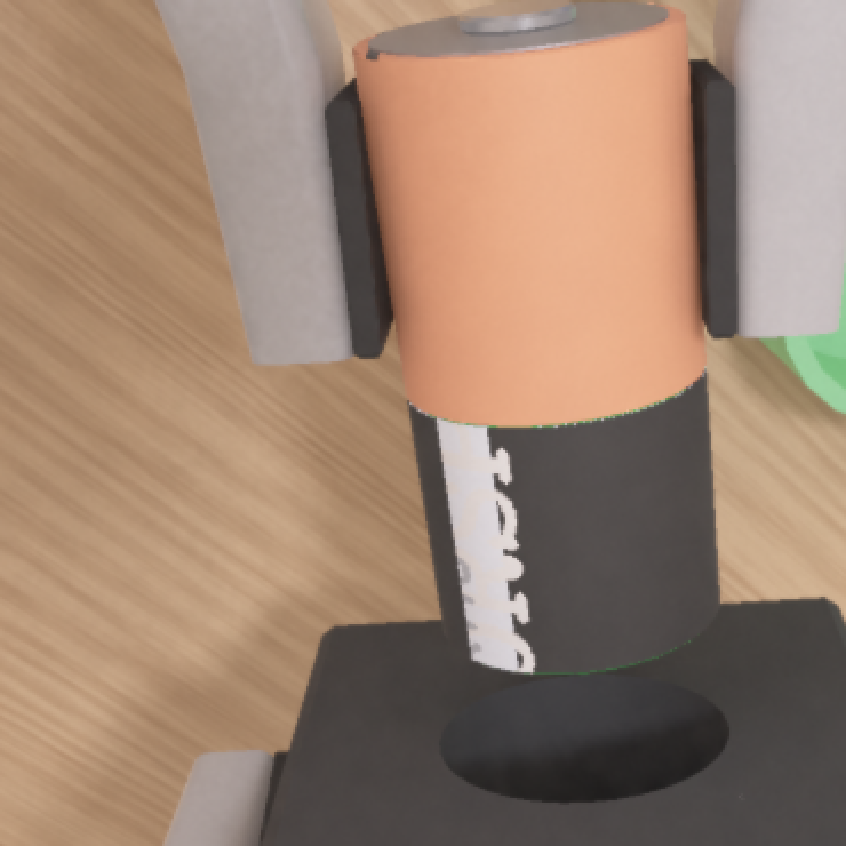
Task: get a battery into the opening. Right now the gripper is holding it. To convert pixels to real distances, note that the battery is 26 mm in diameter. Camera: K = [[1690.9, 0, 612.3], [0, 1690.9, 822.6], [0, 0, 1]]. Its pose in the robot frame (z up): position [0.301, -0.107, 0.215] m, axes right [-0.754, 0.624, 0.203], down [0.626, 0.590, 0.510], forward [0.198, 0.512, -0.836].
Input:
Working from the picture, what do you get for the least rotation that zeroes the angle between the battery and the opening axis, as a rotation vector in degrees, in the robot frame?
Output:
[2, -2, -3]
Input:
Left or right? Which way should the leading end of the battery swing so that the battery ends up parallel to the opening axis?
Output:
Left
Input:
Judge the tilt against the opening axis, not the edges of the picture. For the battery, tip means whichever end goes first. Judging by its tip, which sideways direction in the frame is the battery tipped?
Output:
Right
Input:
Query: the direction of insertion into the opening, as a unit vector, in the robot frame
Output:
[0.61, 0.79, 0.05]
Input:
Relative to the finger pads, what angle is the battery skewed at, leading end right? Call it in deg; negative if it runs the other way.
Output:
3
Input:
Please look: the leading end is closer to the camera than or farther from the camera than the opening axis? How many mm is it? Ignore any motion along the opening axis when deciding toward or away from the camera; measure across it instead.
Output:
5.0 mm farther
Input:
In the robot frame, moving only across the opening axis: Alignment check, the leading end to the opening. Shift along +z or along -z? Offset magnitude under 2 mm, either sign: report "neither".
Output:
+z
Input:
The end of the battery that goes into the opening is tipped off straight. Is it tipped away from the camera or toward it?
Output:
away
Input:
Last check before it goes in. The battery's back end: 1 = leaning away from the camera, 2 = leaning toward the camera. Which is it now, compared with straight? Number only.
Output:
2
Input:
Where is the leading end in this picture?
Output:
(581, 612)
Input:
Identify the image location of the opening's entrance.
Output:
(584, 734)
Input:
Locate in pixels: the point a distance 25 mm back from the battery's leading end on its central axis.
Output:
(552, 346)
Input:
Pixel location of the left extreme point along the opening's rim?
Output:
(439, 742)
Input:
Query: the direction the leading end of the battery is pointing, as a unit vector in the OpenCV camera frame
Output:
[0.09, 0.84, 0.54]
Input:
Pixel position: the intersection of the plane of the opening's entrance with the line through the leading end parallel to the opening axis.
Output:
(587, 711)
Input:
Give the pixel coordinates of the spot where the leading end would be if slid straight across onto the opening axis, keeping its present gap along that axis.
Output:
(578, 632)
